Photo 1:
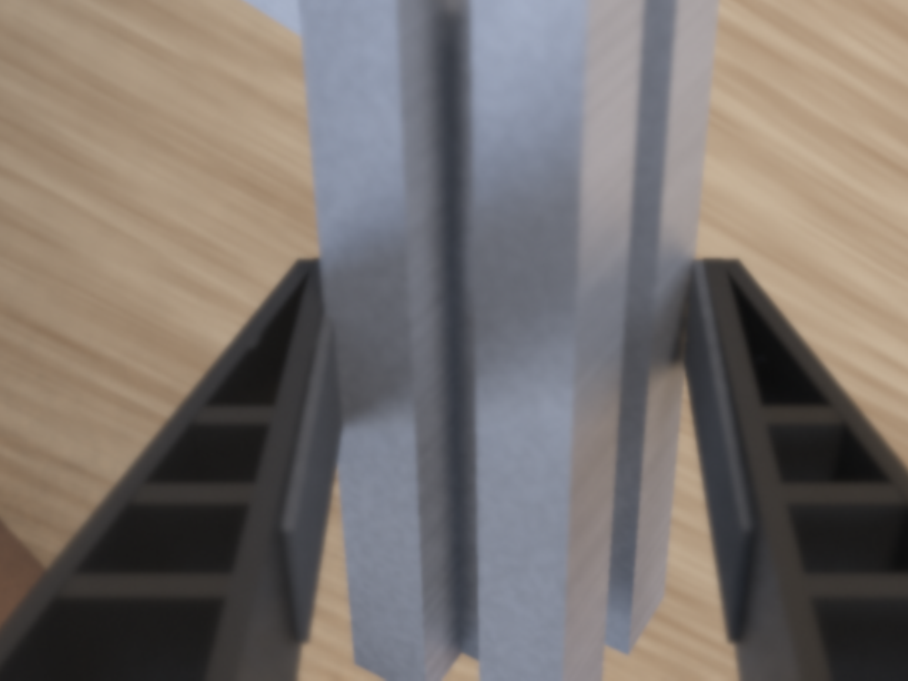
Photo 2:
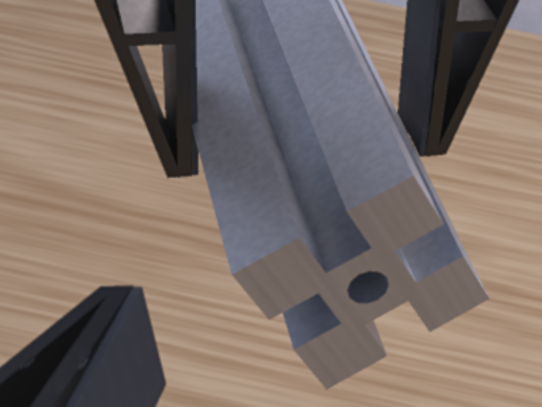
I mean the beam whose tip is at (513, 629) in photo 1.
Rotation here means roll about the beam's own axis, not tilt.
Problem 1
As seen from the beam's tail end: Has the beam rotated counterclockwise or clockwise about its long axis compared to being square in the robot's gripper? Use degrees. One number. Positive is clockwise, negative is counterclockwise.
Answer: 30
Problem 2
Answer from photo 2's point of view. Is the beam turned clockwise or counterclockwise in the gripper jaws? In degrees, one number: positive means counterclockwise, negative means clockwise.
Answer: 30
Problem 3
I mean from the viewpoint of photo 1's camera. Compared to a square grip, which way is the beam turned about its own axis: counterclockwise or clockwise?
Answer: clockwise
